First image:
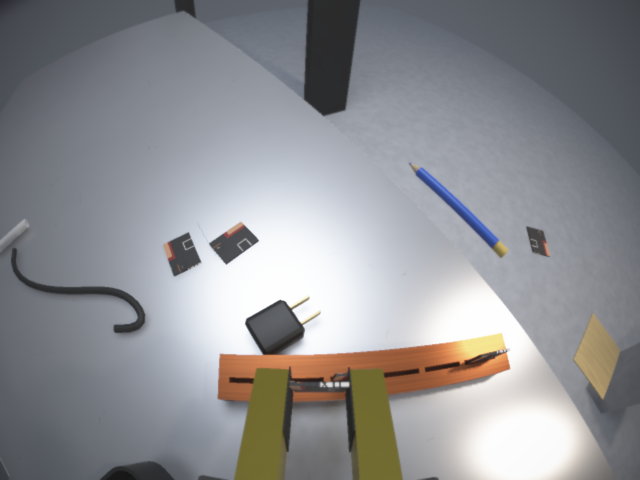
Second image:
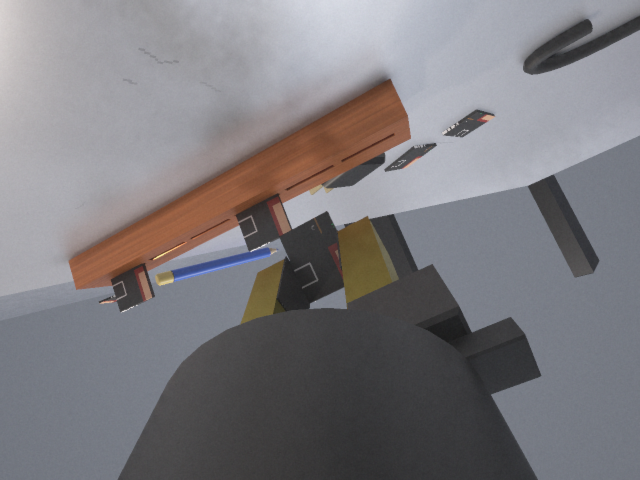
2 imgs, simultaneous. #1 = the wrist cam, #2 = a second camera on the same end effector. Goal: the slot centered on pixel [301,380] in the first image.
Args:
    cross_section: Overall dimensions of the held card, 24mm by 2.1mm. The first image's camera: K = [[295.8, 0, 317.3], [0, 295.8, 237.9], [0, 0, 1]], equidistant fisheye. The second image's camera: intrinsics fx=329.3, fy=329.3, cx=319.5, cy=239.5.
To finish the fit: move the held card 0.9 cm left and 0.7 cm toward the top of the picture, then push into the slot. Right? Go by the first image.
No. Tilt the held card's back end 4° right, pivoting on its leading end. Roll it 3° counterclockwise, as seen from its back end. Then make that move, and slide it straight in.
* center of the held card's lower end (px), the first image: (319, 390)
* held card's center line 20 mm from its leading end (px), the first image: (319, 387)
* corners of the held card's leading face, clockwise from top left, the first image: (295, 388), (343, 388), (343, 392), (295, 392)
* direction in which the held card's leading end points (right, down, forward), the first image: [0.00, 0.56, 0.83]
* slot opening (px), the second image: (309, 178)
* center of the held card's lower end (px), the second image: (303, 224)
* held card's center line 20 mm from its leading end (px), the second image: (322, 265)
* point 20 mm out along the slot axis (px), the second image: (325, 218)
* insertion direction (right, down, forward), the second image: [-0.37, -0.92, 0.15]
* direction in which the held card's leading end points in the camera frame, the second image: [-0.42, -0.89, 0.16]
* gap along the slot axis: 2.0 cm
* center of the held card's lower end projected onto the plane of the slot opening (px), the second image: (286, 183)
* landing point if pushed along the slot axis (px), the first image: (317, 393)
